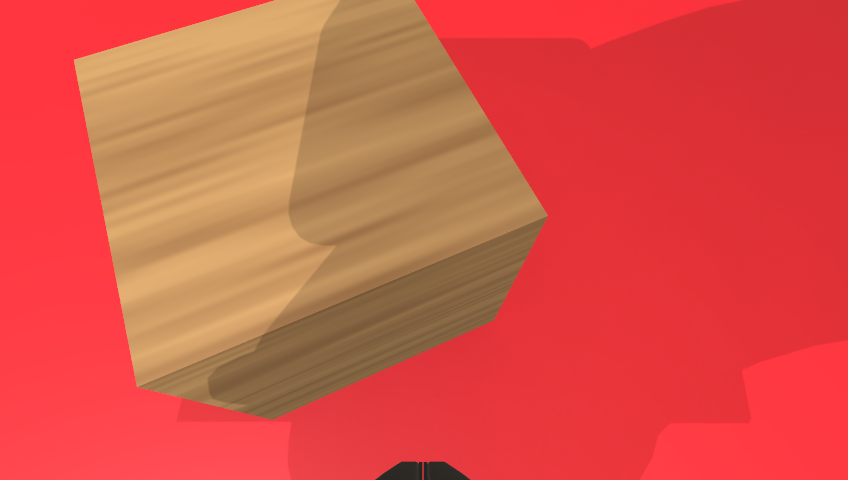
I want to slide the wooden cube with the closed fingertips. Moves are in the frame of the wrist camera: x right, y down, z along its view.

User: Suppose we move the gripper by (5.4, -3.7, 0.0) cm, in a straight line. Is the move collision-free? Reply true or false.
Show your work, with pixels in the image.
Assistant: Path of the gripper's tip: (423, 475) to (684, 298)
Height above the table: 1.1 cm to 2.6 cm
Nothing is in the way.
Answer: true
